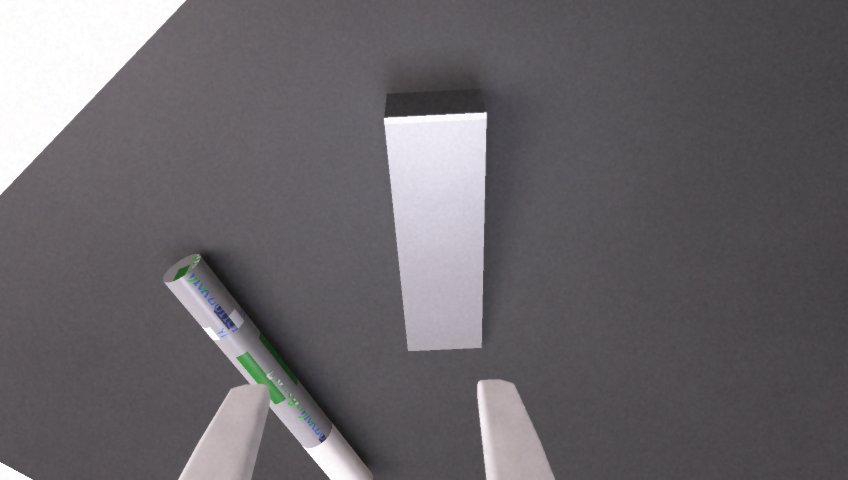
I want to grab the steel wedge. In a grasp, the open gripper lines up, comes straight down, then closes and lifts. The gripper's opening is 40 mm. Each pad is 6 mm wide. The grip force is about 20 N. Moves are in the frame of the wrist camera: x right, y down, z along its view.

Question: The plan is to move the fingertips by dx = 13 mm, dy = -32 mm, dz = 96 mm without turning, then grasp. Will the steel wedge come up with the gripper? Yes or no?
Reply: No

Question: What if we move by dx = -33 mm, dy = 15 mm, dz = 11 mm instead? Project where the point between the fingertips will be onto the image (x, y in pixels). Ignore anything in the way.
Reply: (217, 452)

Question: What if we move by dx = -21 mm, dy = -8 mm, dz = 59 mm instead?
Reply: (315, 315)
